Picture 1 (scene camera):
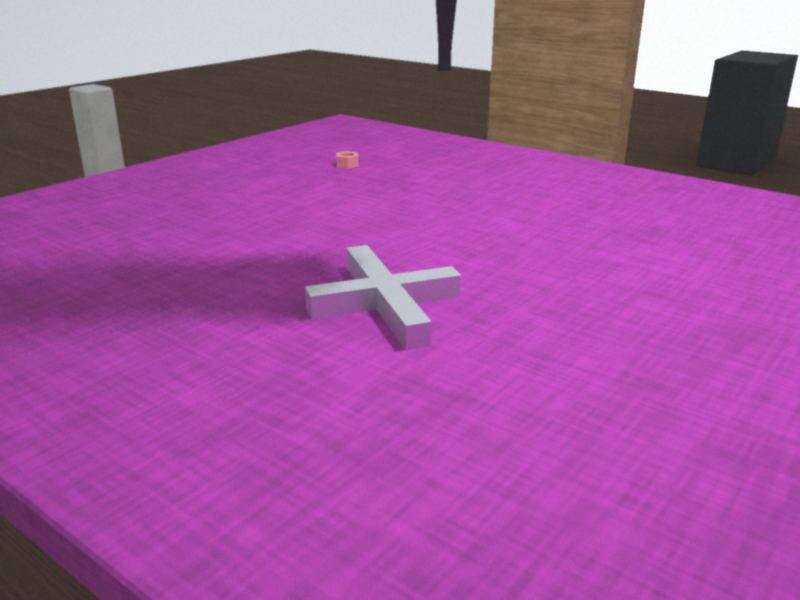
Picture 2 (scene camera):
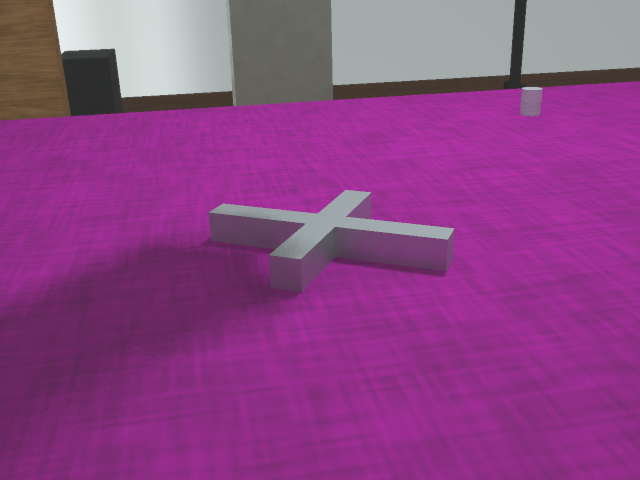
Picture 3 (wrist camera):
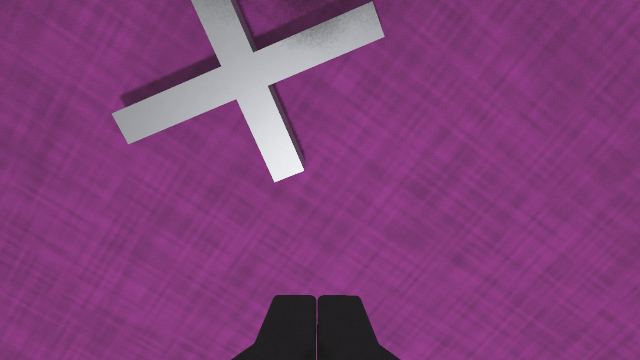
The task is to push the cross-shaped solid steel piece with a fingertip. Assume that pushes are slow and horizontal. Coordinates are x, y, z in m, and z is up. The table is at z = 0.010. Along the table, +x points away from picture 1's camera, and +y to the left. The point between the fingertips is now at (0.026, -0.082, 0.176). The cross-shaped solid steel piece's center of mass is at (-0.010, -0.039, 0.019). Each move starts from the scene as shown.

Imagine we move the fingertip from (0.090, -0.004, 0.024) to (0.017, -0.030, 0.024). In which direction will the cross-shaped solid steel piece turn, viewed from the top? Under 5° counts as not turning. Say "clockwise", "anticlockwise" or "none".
none

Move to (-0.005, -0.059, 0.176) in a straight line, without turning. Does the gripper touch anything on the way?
No

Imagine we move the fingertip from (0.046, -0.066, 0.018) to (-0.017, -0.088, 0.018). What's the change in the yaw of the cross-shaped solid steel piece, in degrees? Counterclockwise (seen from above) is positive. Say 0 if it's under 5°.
-33

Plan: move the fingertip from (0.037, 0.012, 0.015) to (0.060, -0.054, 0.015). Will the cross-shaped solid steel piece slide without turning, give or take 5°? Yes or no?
No

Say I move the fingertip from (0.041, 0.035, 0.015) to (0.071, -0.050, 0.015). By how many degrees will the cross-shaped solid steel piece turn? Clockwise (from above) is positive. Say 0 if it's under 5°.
30

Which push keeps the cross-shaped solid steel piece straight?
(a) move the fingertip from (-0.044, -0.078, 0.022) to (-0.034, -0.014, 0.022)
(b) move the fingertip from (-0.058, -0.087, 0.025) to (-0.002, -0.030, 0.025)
(b)

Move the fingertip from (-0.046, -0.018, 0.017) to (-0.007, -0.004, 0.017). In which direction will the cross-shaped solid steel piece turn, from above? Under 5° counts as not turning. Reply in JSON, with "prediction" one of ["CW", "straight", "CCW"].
{"prediction": "CW"}

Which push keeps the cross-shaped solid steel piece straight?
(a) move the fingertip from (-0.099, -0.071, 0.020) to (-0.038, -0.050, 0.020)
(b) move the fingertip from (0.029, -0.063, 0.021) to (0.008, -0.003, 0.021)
(a)
